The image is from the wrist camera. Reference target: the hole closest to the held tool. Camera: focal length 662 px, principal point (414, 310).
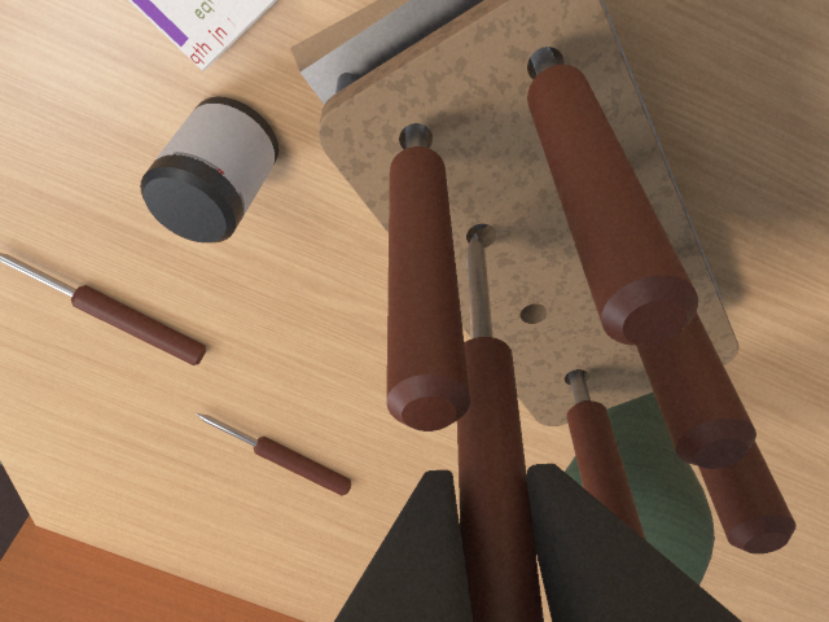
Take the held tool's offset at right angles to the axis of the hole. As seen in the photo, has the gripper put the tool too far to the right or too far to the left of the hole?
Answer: It has put it too far to the left.
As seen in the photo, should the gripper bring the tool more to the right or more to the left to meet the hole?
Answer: It should bring it more to the right.
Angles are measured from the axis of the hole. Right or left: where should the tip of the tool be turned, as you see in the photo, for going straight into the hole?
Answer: left
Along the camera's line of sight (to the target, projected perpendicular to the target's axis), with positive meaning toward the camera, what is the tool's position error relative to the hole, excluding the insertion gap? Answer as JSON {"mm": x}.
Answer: {"mm": 0.9}
